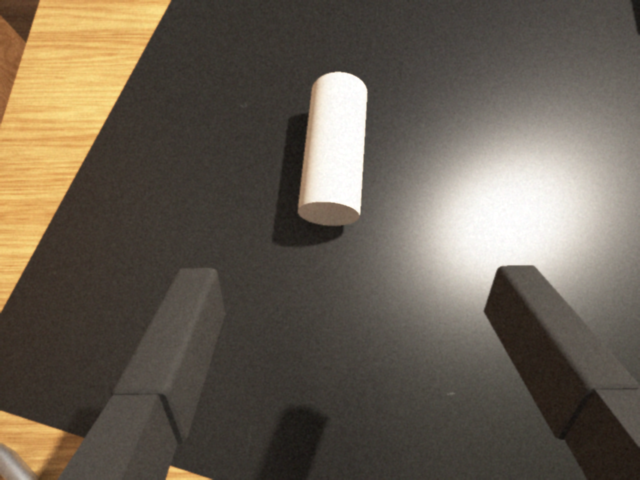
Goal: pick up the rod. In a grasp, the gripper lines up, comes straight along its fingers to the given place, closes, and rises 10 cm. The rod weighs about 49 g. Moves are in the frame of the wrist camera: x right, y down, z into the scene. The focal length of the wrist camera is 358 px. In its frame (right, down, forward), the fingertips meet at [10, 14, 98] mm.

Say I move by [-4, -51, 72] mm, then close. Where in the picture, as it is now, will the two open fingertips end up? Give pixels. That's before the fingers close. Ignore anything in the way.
[255, 162] and [409, 160]

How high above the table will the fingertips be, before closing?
30 mm

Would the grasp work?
No.

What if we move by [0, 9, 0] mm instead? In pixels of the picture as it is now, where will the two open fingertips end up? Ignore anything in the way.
[221, 325] and [489, 322]

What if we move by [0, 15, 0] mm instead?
[221, 347] and [489, 344]
